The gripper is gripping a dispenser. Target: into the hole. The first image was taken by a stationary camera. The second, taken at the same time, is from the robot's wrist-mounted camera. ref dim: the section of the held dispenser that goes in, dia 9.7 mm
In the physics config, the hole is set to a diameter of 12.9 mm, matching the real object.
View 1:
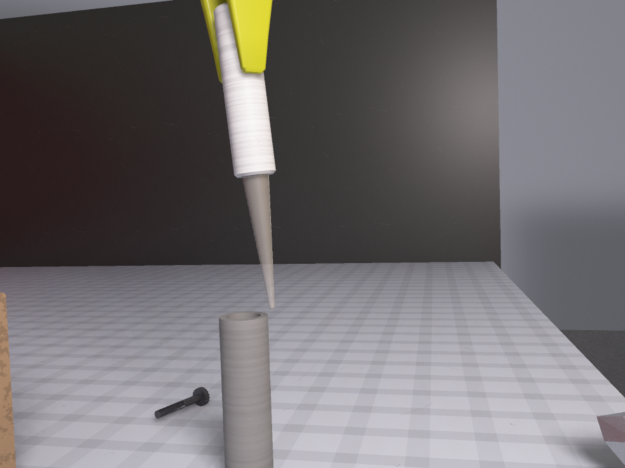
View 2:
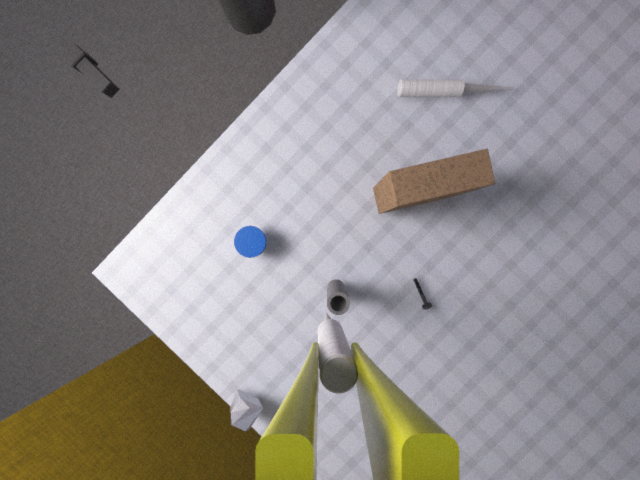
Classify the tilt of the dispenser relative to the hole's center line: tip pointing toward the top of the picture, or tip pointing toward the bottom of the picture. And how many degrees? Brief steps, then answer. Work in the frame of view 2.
Tip at [326, 313]
50 mm back along its center line: [330, 331]
If it were straight, that would be at [326, 337]
The difference has a component of 6.1 px toward the top of the picture
At about 1.65 px/mm, that's 6.1 / 1.65 = 3.7 mm
Its tail end leans asin(3.7 / 50) = 4° that way, so its tip points toward the bottom of the picture
So: Down, 4 degrees
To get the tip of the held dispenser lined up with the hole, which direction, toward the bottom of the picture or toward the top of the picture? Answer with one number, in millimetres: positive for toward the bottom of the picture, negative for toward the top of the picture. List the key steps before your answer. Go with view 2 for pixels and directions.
Tip at [326, 313], hole at [338, 303]
Gap along the axis ≈ 3.2 mm
Pushed straight in, it lands at [326, 312]
Its miss has a component of 9.3 px toward the bottom of the picture
Scale that way ≈ 1.26 px/mm
Offset = 9.3 / 1.26 = 7.4 mm
So: -7.4
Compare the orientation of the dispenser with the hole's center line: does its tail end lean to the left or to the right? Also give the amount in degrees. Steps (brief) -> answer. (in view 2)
Tip at [326, 313]
50 mm back along its center line: [330, 331]
If it were straight, that would be at [326, 337]
The difference has a component of 4.2 px to the right
At about 1.67 px/mm, that's 4.2 / 1.67 = 2.5 mm
Its tail end leans asin(2.5 / 50) = 3° that way, so its tip points to the left
So: Right, 3 degrees
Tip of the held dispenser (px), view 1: [272, 308]
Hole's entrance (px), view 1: [243, 315]
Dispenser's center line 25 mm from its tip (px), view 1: [263, 241]
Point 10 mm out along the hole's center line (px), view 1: [242, 289]
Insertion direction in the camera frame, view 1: [0.03, 1.00, 0.05]
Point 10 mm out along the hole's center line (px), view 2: [338, 306]
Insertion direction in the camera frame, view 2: [0.02, -0.02, 1.00]
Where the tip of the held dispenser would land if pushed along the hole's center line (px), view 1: [272, 316]
